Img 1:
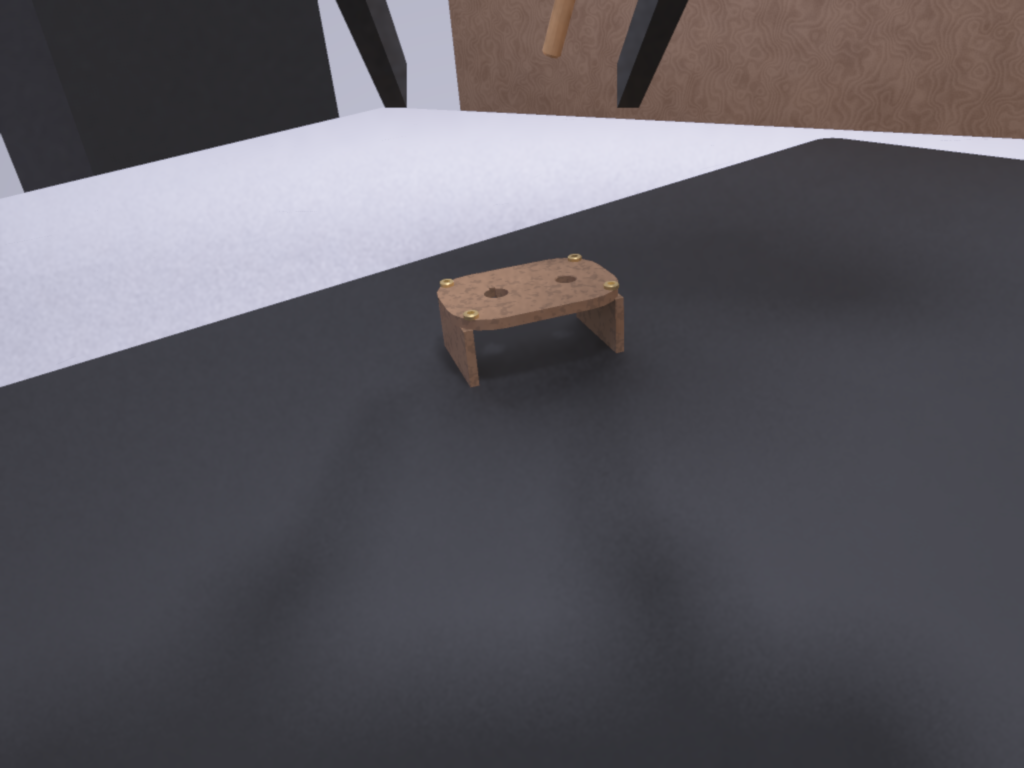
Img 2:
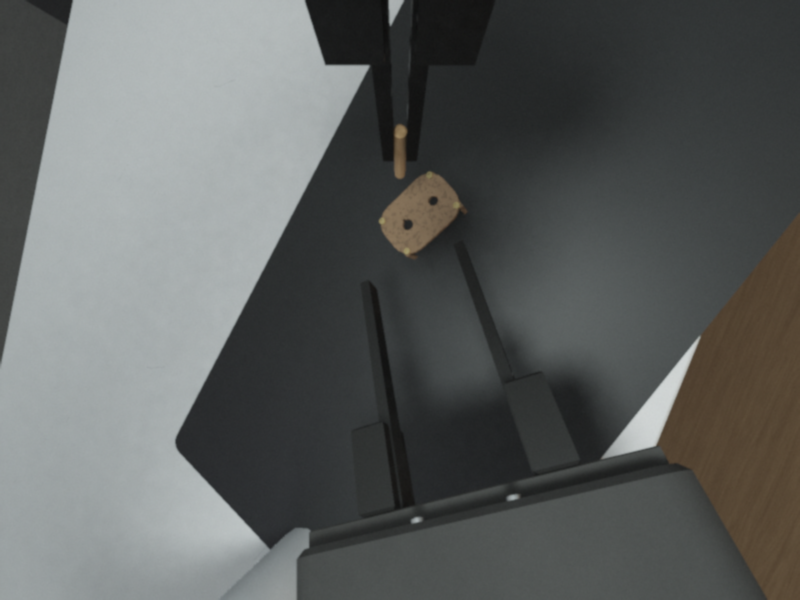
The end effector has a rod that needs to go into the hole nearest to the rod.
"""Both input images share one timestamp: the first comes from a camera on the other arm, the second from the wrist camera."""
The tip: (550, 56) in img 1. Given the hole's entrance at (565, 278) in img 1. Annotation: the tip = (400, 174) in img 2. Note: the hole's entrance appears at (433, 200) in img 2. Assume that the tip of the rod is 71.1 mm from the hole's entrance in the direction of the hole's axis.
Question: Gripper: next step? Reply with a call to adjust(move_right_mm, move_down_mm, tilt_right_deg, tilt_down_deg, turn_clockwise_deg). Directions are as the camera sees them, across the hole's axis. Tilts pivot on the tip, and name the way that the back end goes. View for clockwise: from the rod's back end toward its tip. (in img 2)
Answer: adjust(0.1, -3.4, -20, 0, 0)
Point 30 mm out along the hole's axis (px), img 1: (561, 192)
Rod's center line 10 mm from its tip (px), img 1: (560, 19)
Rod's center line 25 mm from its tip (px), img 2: (400, 156)
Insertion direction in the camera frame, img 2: [0.34, 0.00, 0.94]
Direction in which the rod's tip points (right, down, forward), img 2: [0.00, 0.00, 1.00]
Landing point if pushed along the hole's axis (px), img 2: (432, 205)
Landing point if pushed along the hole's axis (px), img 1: (562, 282)
